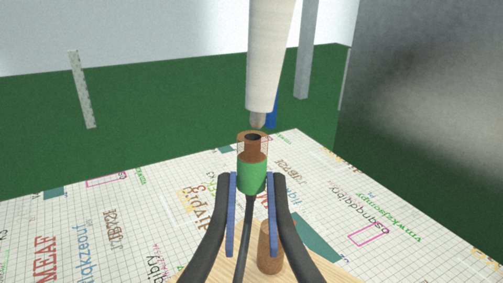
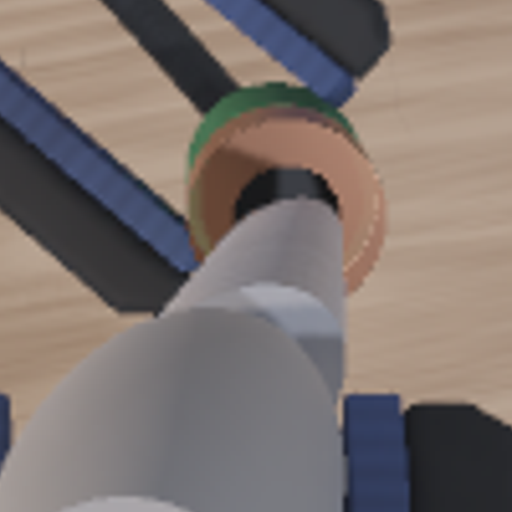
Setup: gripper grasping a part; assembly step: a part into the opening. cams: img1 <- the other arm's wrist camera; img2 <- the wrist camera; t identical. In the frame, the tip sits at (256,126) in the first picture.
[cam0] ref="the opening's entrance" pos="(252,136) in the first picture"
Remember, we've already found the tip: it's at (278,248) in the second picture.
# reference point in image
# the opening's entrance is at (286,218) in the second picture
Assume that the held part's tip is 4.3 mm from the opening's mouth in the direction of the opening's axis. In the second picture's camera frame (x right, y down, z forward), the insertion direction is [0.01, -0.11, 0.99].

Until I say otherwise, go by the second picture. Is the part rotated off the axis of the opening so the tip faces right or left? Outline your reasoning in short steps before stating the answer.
Tip at (278,248)
50 mm back along its center line: (200,436)
If it were straight, that would be at (315,423)
The difference has a component of 115.5 px left
At about 22.82 px/mm, that's 115.5 / 22.82 = 5.1 mm
Its back end leans asin(5.1 / 50) = 6° that way, so its tip points right
=> right

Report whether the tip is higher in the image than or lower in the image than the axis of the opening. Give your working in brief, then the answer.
Tip at (278,248), opening at (286,218)
Gap along the axis ≈ 4.3 mm
Pushed straight in, it lands at (275,237)
Its miss has a component of 18.7 px toward the bottom of the picture
Scale that way ≈ 16.07 px/mm
Offset = 18.7 / 16.07 = 1.2 mm
=> lower

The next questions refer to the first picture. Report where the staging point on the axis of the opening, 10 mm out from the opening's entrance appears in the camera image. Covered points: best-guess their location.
(253,112)

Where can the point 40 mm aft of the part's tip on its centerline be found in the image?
(270,15)

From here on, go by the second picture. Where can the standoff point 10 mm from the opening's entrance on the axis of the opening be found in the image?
(293,243)

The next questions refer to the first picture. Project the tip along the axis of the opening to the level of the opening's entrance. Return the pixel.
(256,136)
